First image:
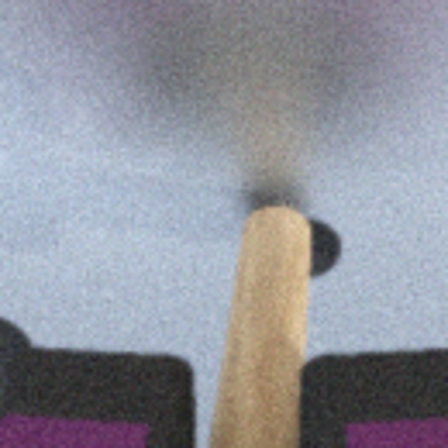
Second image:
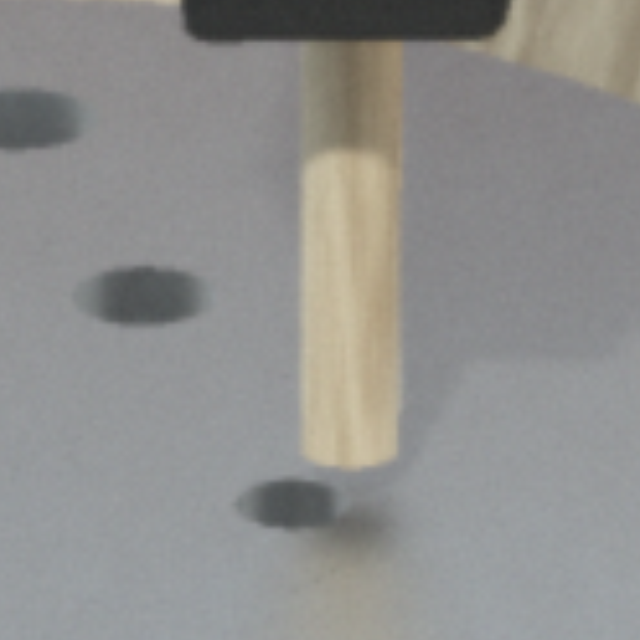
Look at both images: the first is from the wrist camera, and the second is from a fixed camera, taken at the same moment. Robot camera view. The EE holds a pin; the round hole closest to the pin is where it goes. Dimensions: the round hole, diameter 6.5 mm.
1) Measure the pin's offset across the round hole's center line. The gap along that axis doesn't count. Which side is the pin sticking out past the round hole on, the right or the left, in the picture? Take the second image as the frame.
right
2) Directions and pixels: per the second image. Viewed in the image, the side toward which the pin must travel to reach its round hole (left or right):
Left
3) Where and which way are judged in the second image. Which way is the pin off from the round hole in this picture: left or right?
right
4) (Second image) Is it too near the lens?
No
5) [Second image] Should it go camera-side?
Yes.
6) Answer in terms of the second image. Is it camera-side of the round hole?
No.
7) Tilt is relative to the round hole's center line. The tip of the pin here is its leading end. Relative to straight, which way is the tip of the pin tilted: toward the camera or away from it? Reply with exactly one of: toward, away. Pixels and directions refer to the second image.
toward
